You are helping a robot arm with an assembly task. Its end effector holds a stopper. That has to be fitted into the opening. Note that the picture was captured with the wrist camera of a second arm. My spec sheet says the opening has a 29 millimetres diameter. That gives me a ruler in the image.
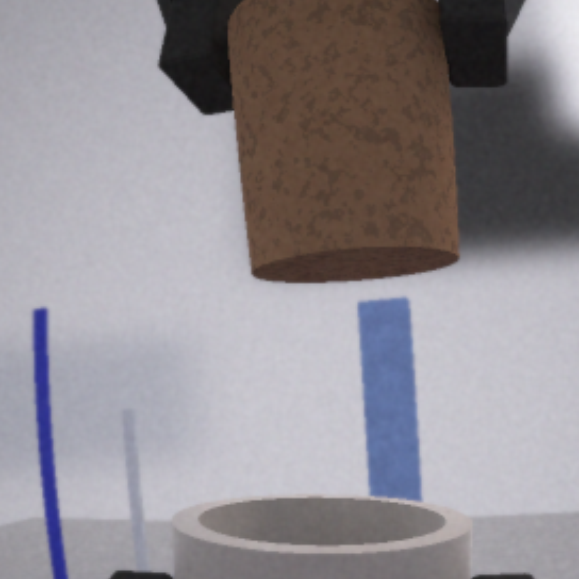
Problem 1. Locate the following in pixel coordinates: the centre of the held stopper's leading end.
[355, 267]
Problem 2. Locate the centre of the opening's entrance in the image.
[322, 516]
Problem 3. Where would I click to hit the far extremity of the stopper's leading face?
[352, 281]
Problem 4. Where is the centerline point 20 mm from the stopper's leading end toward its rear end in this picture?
[343, 124]
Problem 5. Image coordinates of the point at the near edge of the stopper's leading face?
[359, 247]
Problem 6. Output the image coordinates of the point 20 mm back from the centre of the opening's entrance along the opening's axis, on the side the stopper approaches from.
[324, 345]
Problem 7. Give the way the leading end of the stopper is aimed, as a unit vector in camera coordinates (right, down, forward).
[0.08, 0.99, 0.12]
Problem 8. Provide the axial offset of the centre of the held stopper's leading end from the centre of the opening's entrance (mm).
31
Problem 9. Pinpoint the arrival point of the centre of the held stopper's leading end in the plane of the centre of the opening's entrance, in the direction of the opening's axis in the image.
[352, 507]
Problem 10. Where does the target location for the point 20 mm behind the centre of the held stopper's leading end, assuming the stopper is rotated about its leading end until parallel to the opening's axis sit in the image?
[357, 128]
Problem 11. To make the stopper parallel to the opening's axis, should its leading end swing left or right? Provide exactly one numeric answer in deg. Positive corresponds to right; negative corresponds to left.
-5
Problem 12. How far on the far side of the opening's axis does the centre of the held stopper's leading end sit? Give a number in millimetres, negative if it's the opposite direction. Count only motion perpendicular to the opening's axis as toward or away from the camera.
7
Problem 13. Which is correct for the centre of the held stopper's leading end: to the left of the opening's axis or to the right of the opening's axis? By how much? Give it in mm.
4 mm right
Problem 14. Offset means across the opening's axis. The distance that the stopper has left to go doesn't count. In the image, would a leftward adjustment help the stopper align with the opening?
Yes
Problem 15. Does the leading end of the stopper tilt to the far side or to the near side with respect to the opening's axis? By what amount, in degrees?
4° to the far side
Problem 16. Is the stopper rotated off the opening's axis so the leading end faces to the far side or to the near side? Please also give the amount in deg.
4° to the far side
